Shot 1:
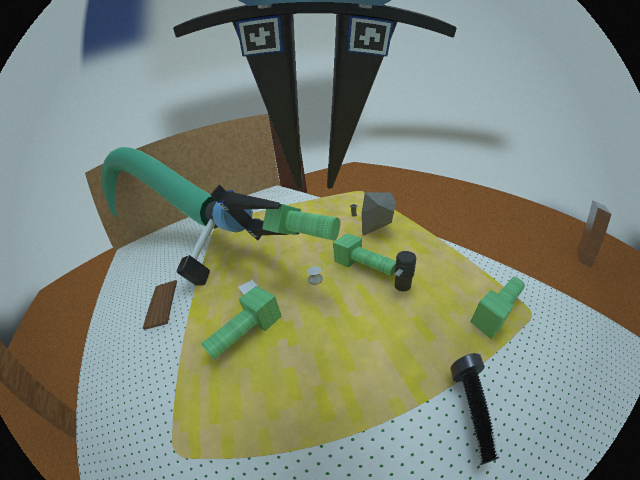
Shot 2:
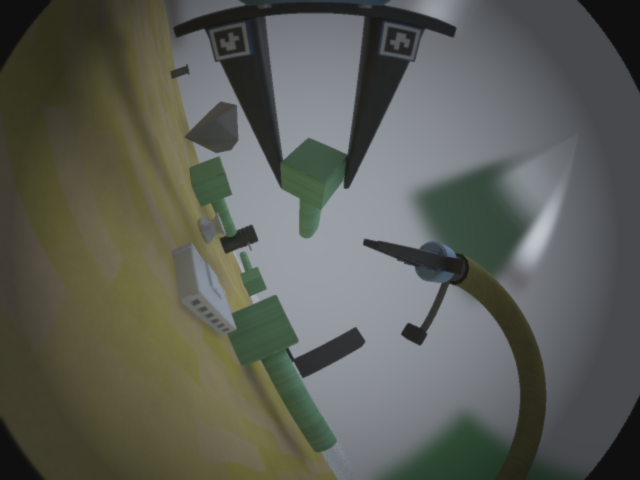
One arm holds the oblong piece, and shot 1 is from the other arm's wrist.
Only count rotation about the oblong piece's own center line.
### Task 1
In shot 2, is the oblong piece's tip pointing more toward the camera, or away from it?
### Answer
away
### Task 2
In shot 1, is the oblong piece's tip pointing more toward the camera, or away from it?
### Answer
toward
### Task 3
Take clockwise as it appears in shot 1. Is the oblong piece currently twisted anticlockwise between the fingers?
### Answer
yes
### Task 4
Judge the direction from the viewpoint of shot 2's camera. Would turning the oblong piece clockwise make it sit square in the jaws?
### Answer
no
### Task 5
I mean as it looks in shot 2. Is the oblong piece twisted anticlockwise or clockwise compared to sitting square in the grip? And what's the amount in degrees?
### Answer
31 degrees clockwise
